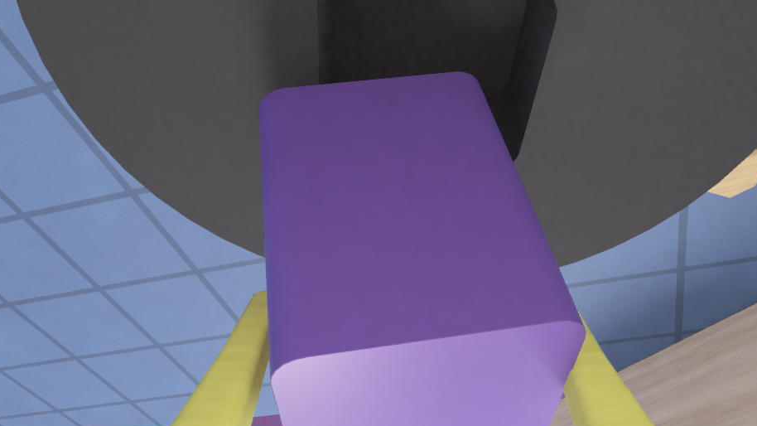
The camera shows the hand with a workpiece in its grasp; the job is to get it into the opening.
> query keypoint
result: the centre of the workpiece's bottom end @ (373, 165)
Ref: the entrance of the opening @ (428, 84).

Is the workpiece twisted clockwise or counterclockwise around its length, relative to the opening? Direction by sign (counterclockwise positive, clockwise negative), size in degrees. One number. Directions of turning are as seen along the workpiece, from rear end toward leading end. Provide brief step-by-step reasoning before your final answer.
Across its leading end, its midline runs from (270, 176) to (472, 154)
Matched to the opening, that would run from (270, 171) to (471, 158)
So it's rolled about 4° counterclockwise
Final answer: 4
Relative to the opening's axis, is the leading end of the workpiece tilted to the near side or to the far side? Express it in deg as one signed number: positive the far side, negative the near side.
0
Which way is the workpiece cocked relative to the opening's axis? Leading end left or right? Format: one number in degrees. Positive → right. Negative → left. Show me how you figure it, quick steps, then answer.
Leading end at (373, 165)
50 mm back along its center line: (413, 353)
If it were straight, that would be at (359, 356)
The difference has a component of 54.6 px right
At about 5.65 px/mm, that's 54.6 / 5.65 = 9.7 mm
Its rear end leans asin(9.7 / 50) = 11° that way, so its leading end points left
Final answer: -11
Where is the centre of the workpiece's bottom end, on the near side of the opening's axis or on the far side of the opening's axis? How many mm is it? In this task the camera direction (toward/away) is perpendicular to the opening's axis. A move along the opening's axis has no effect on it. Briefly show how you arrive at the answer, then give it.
Leading end at (373, 165), opening at (428, 84)
Gap along the axis ≈ 8.3 mm
Pushed straight in, it lands at (375, 141)
Its miss has a component of 58.7 px to the far side
Scale that way ≈ 3.51 px/mm
Offset = 58.7 / 3.51 = 16.7 mm
Final answer: far side, 16.7 mm
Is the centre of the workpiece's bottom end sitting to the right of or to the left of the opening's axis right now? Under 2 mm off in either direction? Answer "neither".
left
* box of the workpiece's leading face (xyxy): [254, 68, 482, 243]
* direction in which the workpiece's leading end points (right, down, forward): [-0.16, -0.73, 0.67]
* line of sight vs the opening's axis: 35 degrees
